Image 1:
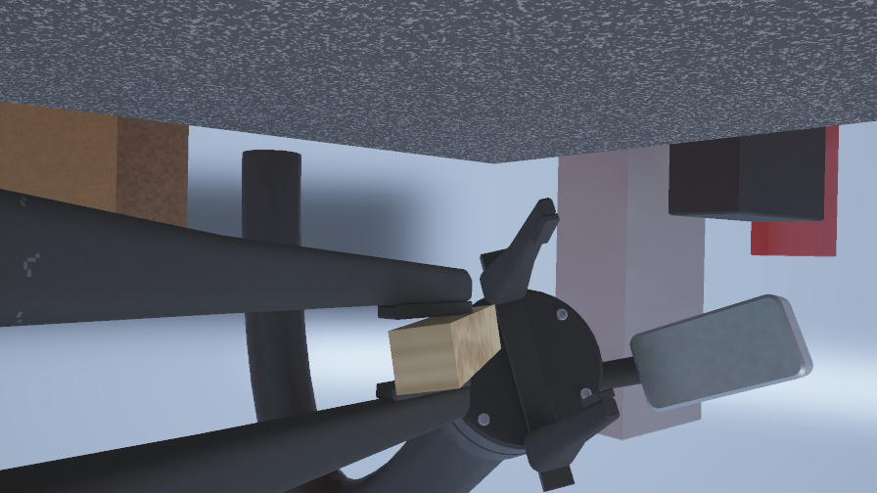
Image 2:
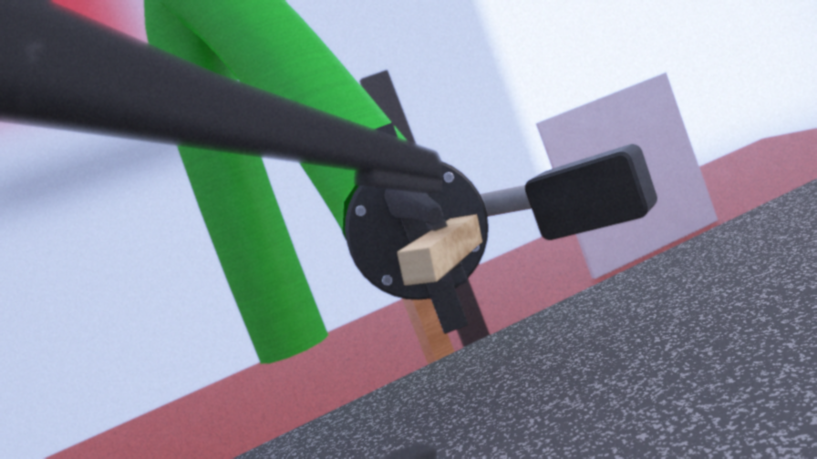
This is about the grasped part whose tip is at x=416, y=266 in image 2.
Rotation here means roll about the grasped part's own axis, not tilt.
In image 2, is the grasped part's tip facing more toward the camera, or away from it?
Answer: Toward
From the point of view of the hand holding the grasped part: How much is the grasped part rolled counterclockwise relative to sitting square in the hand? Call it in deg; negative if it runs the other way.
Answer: 9.3
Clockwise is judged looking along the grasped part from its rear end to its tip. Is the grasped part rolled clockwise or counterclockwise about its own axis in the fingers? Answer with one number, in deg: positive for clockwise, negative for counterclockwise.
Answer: -9.3
